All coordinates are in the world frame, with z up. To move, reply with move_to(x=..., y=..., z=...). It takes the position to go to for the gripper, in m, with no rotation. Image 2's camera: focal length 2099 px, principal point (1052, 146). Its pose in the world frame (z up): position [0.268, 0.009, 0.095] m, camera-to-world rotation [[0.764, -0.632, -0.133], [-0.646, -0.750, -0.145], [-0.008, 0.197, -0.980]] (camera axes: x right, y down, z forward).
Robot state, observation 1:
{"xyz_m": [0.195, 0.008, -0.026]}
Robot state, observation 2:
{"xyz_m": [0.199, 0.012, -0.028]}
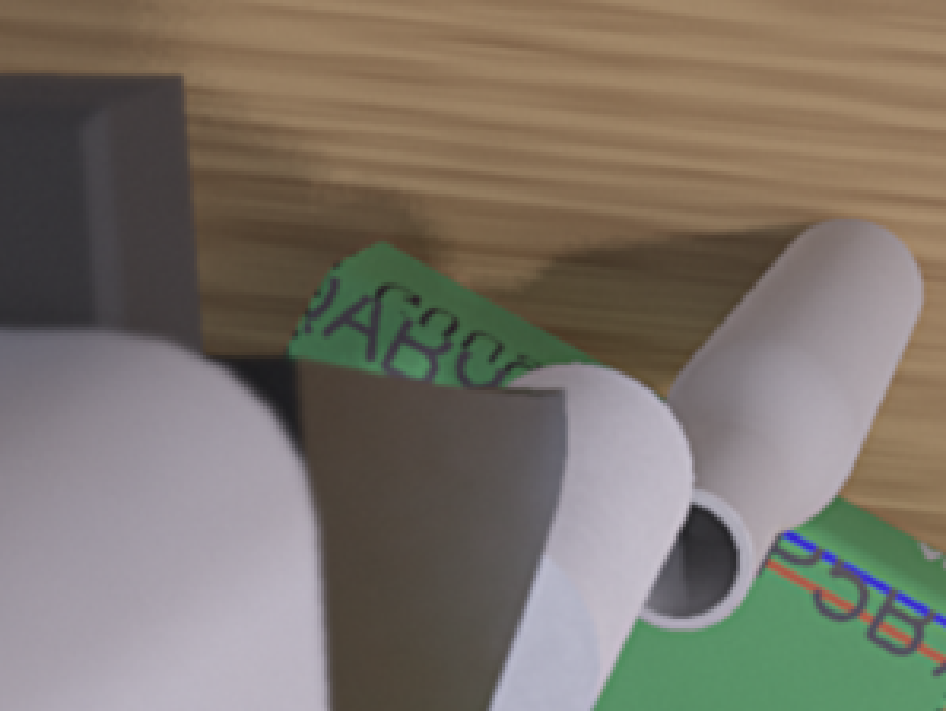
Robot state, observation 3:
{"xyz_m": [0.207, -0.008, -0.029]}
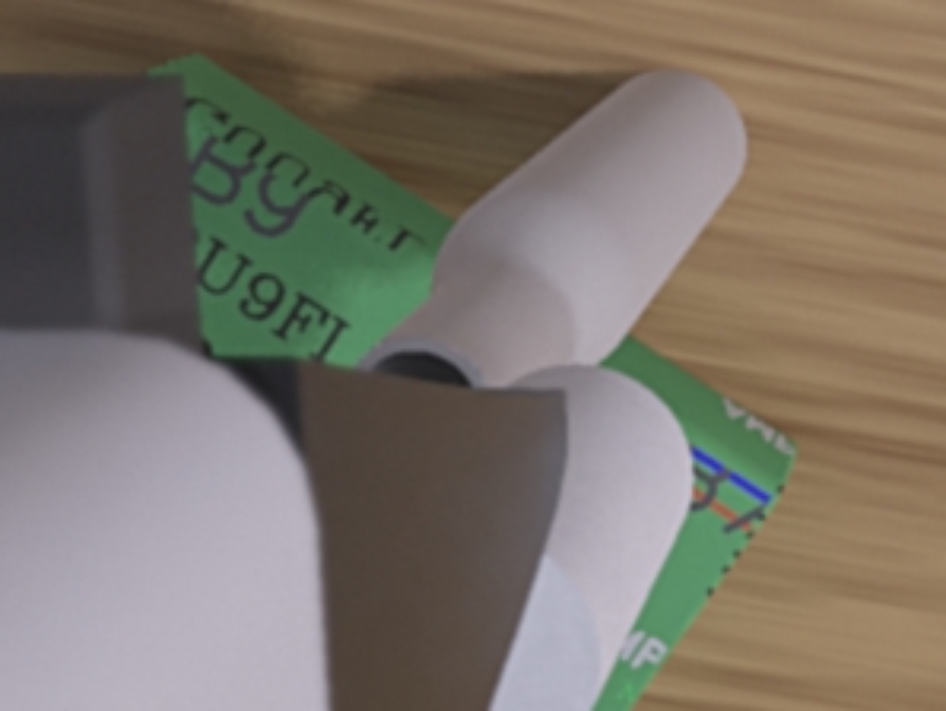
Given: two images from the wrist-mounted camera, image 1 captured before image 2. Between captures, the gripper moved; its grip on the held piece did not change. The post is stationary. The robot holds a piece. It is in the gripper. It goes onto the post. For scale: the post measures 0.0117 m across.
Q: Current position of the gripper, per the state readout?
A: [0.207, -0.008, -0.029]
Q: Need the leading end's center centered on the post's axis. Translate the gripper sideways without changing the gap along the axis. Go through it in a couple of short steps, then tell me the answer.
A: Now at [0.207, -0.008, -0.029]
Move by [-0.010, 0.011, 0.000]
x: 0.207 - 0.010 = 0.197
y: -0.008 + 0.011 = 0.003
z: -0.029 + 0.000 = -0.029
Final answer: move_to(x=0.197, y=0.003, z=-0.029)
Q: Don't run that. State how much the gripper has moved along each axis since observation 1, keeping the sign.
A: [0.012, -0.016, -0.003]
